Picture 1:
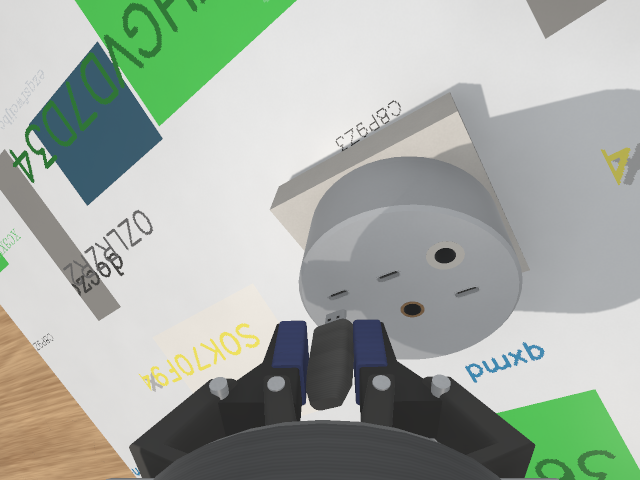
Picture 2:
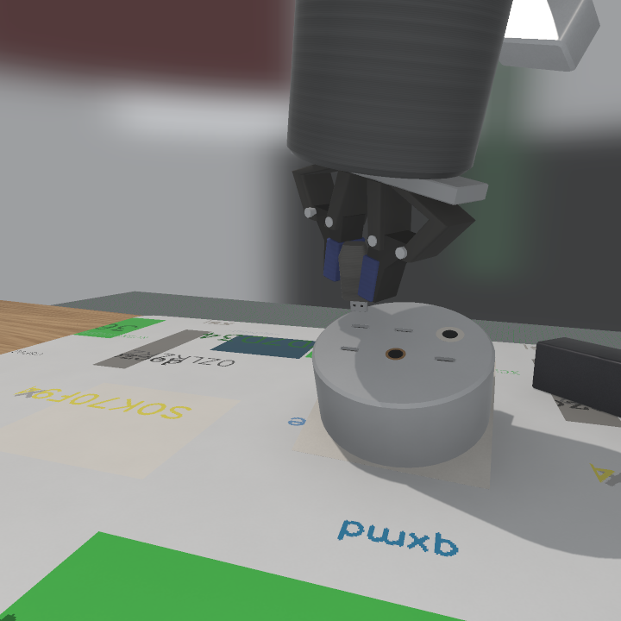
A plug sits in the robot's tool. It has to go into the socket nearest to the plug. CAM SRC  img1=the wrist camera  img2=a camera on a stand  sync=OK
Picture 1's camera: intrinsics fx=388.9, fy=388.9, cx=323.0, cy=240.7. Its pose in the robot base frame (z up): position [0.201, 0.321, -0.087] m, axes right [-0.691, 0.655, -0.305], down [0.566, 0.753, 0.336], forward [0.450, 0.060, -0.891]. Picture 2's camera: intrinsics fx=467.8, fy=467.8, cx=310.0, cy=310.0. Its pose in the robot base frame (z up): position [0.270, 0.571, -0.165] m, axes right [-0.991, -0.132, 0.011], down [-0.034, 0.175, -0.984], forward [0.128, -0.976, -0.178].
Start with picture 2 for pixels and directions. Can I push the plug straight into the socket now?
Yes. It's lined up and straight, so guide it straight in.

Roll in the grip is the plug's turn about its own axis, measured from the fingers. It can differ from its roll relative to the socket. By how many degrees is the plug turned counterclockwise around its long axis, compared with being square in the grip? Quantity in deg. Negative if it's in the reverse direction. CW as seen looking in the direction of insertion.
31

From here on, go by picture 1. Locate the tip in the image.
(336, 313)

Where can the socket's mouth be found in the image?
(338, 295)

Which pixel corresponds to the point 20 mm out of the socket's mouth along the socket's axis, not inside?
(333, 338)

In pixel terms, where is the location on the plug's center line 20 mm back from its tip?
(330, 361)

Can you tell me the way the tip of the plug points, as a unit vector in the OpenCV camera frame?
[0.11, -0.62, 0.77]

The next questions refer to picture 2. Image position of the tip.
(359, 310)

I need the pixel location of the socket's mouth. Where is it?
(360, 326)

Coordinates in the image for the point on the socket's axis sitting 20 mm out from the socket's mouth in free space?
(357, 289)

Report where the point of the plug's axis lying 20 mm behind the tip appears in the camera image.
(356, 272)

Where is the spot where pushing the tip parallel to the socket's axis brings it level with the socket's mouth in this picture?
(360, 326)

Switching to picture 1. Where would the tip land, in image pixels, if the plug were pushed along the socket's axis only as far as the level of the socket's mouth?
(338, 295)
